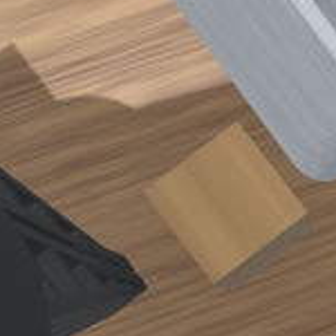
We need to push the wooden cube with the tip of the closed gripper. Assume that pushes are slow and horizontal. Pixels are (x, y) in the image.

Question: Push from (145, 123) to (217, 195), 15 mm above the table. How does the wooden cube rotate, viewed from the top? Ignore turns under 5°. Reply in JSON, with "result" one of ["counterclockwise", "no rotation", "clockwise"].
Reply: {"result": "no rotation"}
